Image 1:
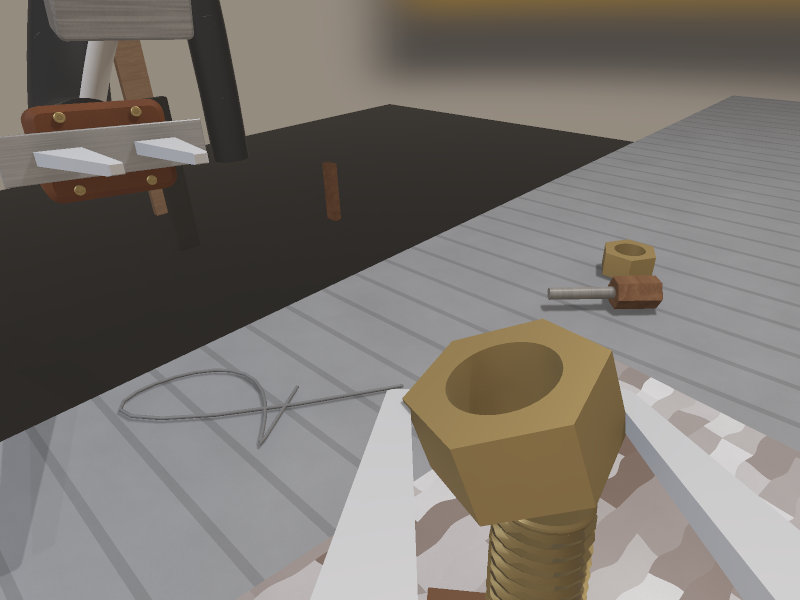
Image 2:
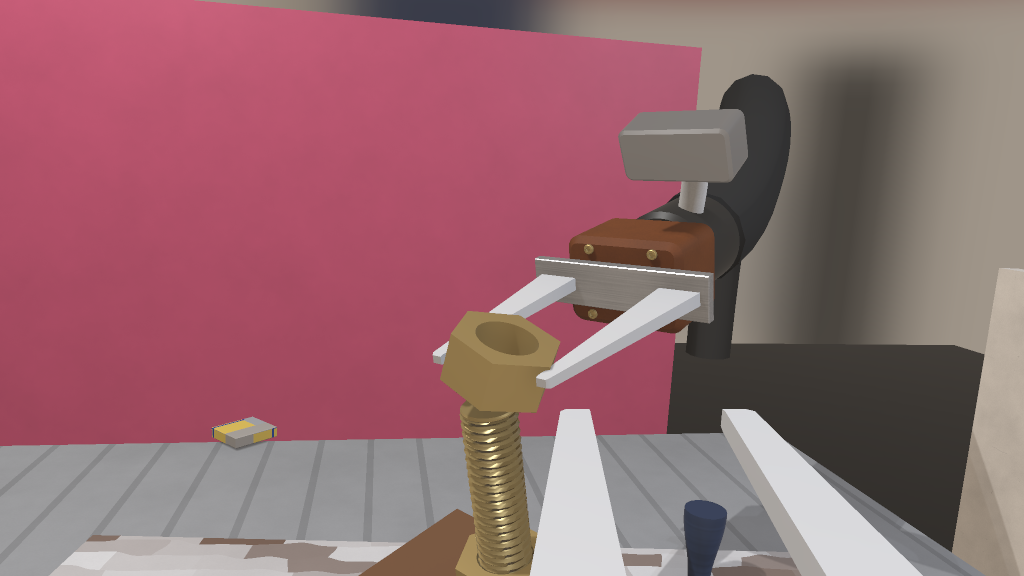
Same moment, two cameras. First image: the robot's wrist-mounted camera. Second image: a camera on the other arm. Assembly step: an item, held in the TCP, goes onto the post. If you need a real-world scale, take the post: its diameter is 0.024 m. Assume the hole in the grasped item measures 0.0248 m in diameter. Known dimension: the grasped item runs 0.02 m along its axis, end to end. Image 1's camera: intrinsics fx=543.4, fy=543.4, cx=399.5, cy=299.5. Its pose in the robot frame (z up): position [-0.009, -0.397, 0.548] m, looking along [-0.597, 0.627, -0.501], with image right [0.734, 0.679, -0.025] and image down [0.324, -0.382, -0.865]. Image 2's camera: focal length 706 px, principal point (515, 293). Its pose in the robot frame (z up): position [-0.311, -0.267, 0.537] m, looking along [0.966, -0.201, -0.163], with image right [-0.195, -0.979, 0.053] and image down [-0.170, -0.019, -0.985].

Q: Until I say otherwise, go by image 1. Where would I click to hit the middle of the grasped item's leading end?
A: (525, 449)

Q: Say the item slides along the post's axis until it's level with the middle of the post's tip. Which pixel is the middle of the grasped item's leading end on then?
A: (522, 491)

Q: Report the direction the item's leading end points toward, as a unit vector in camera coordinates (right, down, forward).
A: [0.33, 0.86, 0.39]

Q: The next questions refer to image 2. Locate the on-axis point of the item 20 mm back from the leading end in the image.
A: (507, 338)

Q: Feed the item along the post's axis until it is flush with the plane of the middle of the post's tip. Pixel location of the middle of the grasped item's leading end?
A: (497, 408)

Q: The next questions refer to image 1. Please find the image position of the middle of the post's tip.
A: (544, 492)

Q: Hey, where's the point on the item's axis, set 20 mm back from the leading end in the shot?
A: (502, 377)

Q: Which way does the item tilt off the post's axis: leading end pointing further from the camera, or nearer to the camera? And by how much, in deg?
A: Further, 12°

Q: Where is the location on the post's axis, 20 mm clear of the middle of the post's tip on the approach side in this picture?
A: (552, 415)

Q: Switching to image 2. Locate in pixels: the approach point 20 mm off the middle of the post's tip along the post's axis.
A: (483, 359)

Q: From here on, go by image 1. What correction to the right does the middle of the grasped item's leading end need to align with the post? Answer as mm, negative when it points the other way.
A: 4.9

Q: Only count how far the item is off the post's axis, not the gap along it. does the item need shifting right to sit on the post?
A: yes

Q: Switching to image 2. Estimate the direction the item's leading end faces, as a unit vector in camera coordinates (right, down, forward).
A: [-0.24, 0.88, 0.40]

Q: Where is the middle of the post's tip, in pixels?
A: (488, 405)

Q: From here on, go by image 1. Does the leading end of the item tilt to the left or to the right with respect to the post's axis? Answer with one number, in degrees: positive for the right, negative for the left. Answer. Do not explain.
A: 17

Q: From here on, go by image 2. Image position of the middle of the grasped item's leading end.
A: (494, 382)

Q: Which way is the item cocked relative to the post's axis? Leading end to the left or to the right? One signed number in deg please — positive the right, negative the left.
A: -19

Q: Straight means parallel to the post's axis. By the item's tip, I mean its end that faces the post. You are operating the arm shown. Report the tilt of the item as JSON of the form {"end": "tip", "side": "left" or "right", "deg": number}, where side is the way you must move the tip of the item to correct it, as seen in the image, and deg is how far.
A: {"end": "tip", "side": "right", "deg": 19}
